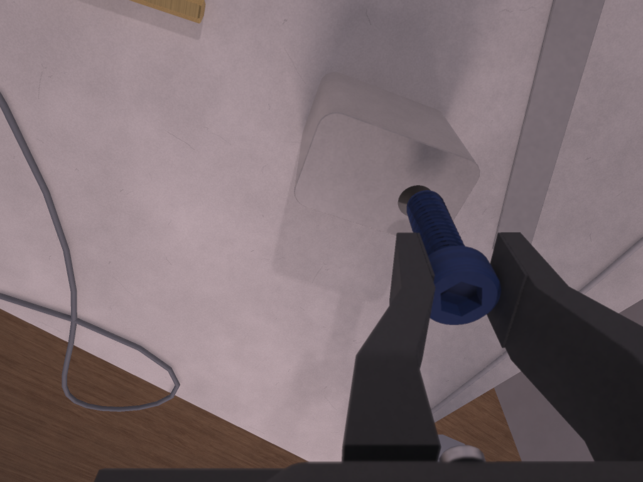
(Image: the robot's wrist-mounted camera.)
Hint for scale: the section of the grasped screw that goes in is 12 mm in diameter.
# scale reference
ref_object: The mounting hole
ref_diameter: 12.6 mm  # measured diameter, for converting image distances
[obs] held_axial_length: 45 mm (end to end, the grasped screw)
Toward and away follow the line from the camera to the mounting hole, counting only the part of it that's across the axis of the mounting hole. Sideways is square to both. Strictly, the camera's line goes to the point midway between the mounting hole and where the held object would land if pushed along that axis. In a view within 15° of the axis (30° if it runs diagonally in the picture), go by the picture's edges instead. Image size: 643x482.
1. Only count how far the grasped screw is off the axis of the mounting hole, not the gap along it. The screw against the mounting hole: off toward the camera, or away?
toward the camera

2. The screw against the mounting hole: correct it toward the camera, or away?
away

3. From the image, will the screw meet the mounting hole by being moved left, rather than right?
Yes

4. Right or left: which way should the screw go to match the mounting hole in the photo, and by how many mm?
Left, 2.1 mm

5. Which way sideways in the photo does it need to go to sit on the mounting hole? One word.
left
